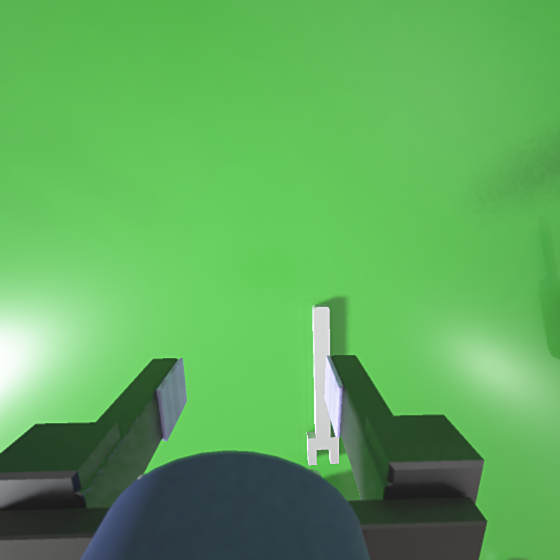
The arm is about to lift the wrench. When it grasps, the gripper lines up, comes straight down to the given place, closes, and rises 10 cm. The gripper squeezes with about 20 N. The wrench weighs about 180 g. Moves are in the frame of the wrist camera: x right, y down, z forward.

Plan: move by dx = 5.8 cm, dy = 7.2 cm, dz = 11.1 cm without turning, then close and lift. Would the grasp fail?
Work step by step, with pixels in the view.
Open fingertips: (292, 409) and (365, 408)
Their height above the table: 1.8 cm
Way in: clear.
Between the pads: nothing. They close 1.0 cm short of it.
Answer: Yes
